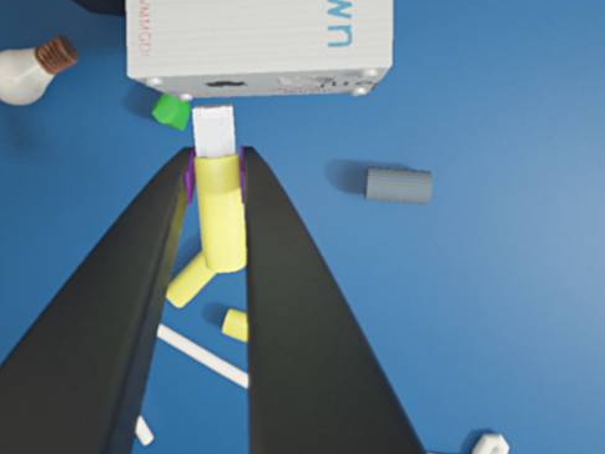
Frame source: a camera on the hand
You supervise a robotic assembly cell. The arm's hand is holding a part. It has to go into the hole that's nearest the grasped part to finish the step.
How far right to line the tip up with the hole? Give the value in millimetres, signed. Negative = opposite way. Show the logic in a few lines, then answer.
Tip at [212, 106], hole at [225, 84]
Gap along the axis ≈ 7.3 mm
Pushed straight in, it lands at [212, 82]
Its miss has a component of 13.3 px left
Scale that way ≈ 3.25 px/mm
Offset = 13.3 / 3.25 = 4.1 mm
Final answer: +4.1
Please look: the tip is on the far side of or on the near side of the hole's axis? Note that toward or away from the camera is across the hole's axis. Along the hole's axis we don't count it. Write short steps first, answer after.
Tip at [212, 106], hole at [225, 84]
Gap along the axis ≈ 7.3 mm
Pushed straight in, it lands at [212, 82]
Its miss has a component of 2.2 px to the near side
Scale that way ≈ 0.6 px/mm
Offset = 2.2 / 0.6 = 3.7 mm
Final answer: Near side
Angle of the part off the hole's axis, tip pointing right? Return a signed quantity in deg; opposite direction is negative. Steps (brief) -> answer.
Tip at [212, 106]
50 mm back along its center line: [224, 255]
If it were straight, that would be at [214, 268]
The difference has a component of 10.1 px right
At about 3.1 px/mm, that's 10.1 / 3.1 = 3.3 mm
Its back end leans asin(3.3 / 50) = 4° that way, so its tip points left
Final answer: -4
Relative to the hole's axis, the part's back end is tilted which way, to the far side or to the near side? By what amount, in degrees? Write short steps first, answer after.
If it were straight, the part would be seen about 83° from end-on
It's seen about 97° from end-on
Its back end leans 97 - 83 = 14° to the far side, so its tip points to the near side
Final answer: Far side, 14 deg
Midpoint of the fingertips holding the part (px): [218, 158]
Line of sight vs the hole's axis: 80 deg
